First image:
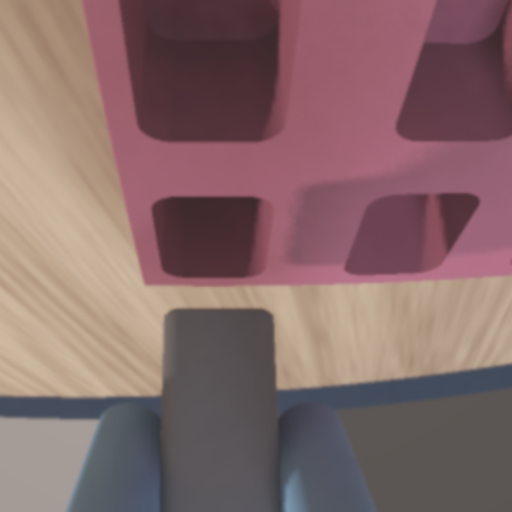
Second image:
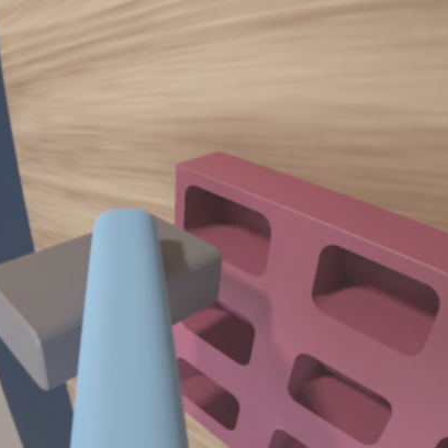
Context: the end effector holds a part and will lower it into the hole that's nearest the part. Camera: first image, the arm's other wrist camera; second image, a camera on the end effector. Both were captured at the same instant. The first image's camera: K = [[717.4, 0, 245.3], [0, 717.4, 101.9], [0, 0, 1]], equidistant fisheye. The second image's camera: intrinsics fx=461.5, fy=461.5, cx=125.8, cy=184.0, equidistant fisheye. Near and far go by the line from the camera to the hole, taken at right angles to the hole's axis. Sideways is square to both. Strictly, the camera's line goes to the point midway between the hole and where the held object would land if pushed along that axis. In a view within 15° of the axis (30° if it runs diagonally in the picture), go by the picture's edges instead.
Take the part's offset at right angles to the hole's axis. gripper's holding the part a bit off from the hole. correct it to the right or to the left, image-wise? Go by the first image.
to the left

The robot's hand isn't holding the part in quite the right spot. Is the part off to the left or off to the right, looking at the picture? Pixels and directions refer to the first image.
It's off to the right.

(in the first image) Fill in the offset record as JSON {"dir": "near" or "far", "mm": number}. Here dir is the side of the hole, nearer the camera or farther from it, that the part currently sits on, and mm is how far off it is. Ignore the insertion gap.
{"dir": "near", "mm": 1.2}

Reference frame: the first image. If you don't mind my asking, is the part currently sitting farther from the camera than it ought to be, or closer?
closer

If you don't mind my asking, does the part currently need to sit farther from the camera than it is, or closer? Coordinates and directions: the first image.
farther
